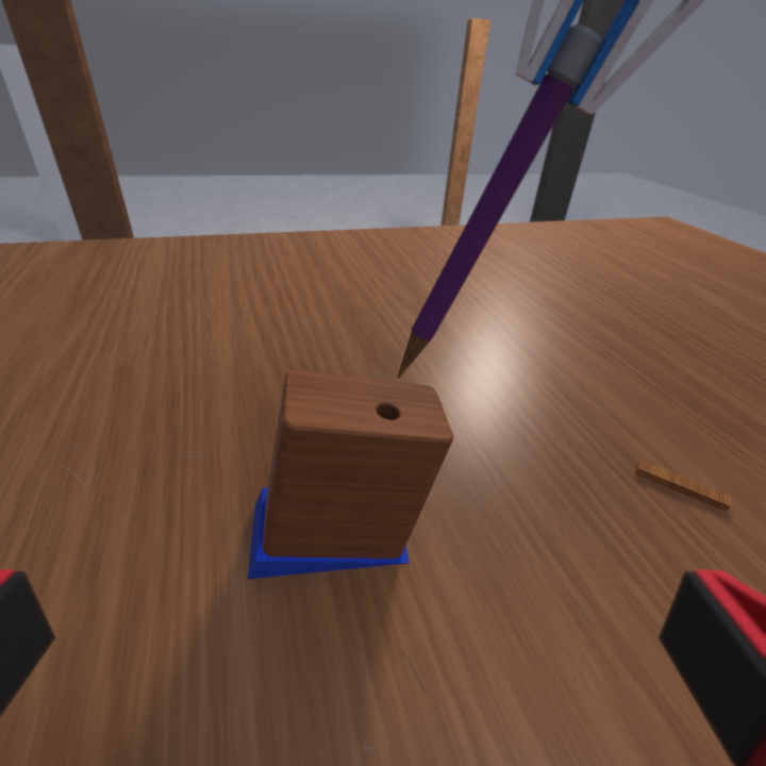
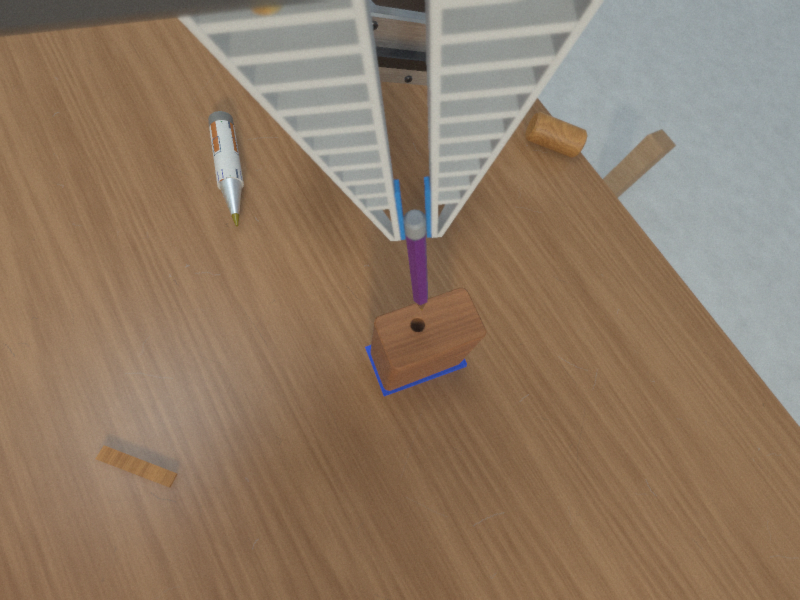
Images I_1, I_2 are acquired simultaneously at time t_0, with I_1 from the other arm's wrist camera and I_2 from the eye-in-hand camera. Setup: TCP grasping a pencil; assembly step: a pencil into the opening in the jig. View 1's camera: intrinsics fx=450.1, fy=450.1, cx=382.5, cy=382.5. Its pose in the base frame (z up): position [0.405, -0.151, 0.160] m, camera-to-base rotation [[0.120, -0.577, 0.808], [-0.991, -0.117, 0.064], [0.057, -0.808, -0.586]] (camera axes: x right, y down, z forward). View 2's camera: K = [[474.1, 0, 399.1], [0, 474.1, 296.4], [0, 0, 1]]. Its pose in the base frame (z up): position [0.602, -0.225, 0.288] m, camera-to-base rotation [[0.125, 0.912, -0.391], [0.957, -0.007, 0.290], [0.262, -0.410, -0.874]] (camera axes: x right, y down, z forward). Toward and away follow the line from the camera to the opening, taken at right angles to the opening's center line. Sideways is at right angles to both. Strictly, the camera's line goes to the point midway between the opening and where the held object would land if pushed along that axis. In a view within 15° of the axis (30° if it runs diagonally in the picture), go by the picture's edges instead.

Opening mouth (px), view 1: x=388, y=411
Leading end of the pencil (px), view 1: x=398, y=377
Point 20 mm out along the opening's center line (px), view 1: x=404, y=360
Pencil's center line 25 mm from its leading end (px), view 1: x=435, y=308
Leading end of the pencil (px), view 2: x=421, y=309
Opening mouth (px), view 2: x=417, y=324
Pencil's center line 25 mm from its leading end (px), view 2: x=420, y=291
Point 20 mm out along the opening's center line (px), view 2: x=422, y=312
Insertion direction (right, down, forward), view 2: [-0.09, 0.36, 0.93]
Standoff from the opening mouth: 15.5 mm
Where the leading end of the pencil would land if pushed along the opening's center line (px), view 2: x=417, y=319
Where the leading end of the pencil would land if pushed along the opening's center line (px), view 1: x=385, y=416
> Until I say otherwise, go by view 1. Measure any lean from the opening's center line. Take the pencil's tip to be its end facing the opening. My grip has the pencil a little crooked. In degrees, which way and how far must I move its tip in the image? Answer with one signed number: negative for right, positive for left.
-9.2°
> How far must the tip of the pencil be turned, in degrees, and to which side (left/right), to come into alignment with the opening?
9.2 degrees, right
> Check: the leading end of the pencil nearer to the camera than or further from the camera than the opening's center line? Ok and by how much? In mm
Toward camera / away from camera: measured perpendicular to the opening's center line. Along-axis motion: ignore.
2.9 mm nearer
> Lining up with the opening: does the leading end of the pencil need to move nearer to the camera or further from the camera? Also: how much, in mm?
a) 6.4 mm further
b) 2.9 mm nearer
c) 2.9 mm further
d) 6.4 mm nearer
c
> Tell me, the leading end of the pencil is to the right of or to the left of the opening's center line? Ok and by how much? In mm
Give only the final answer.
0.2 mm left
